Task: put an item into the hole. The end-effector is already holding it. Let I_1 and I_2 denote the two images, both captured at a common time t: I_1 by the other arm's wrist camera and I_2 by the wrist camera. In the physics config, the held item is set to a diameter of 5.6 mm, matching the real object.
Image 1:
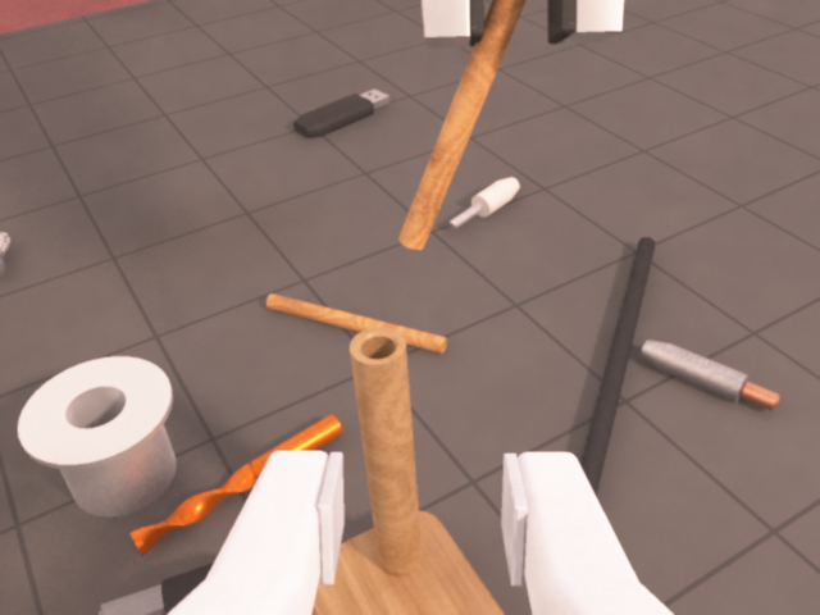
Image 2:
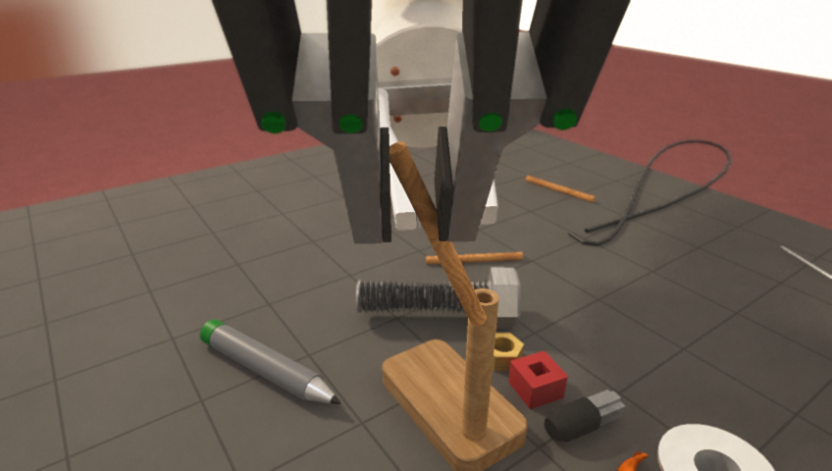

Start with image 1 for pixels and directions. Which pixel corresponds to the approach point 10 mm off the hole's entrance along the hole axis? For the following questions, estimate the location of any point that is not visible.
x=373, y=305
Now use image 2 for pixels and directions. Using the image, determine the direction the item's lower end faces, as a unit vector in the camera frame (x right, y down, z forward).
[0.38, 0.72, 0.58]
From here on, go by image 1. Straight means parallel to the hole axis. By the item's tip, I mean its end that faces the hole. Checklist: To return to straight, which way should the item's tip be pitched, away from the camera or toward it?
The tip should be pitched 7° away from the camera.
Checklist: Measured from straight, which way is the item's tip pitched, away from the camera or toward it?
The tip is pitched 7° toward the camera.
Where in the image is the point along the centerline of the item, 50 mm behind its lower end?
x=504, y=12
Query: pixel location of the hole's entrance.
x=377, y=345
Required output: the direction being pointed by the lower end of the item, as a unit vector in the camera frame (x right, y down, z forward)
[-0.35, 0.80, 0.48]
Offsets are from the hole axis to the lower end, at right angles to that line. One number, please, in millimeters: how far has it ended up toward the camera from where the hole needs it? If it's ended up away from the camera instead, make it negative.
-22.7 mm
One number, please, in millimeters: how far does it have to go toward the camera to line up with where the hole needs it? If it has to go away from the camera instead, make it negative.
+22.7 mm
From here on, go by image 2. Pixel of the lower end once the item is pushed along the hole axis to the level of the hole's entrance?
x=477, y=337
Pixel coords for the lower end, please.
x=478, y=319
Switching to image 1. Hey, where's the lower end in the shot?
x=410, y=243
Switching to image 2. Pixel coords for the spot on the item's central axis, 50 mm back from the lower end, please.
x=422, y=204
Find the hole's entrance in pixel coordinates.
x=484, y=296
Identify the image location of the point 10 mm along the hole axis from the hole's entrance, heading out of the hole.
x=485, y=274
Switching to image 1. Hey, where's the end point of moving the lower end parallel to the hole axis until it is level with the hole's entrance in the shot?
x=412, y=272
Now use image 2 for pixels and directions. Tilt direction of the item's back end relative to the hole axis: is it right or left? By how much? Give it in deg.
left, 20 degrees
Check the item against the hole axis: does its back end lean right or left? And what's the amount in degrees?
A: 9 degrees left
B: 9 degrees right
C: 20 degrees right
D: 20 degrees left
D
